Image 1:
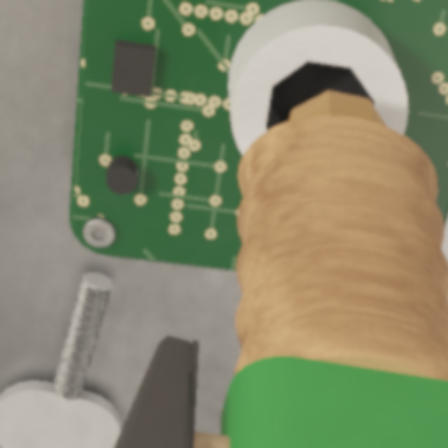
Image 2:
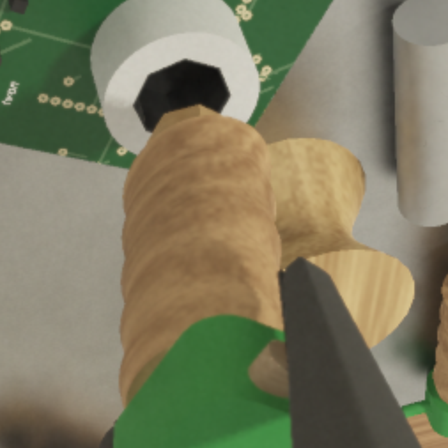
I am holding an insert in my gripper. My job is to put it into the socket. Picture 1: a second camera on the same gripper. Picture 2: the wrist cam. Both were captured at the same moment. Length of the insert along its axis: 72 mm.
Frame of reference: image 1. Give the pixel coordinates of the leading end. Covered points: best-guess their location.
[335, 134]

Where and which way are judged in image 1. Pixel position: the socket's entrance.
[319, 114]

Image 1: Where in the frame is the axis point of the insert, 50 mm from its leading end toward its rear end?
[351, 373]

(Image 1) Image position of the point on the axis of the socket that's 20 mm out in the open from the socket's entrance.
[332, 167]

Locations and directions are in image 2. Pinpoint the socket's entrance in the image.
[182, 100]

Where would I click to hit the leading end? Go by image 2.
[194, 143]

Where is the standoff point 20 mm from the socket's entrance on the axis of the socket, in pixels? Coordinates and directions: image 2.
[208, 179]

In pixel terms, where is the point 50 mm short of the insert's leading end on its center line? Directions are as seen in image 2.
[204, 356]

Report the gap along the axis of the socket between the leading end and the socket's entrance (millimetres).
9 mm

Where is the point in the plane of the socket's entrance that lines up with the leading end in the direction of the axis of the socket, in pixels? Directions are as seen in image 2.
[182, 107]

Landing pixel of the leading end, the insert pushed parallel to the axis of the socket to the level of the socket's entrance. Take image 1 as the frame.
[330, 111]

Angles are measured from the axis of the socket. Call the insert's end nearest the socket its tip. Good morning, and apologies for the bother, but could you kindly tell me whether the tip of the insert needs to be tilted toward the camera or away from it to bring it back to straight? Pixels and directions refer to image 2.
Toward

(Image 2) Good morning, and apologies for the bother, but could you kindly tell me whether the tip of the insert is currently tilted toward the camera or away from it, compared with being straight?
Away

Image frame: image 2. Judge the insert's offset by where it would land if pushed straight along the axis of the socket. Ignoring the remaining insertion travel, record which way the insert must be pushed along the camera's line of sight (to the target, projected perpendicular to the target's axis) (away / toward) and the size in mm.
Toward, 2 mm

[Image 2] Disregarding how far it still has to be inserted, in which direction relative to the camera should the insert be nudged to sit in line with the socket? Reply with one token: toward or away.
toward

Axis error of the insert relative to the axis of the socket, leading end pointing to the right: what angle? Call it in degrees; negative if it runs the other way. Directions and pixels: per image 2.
9

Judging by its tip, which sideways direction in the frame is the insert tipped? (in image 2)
Right
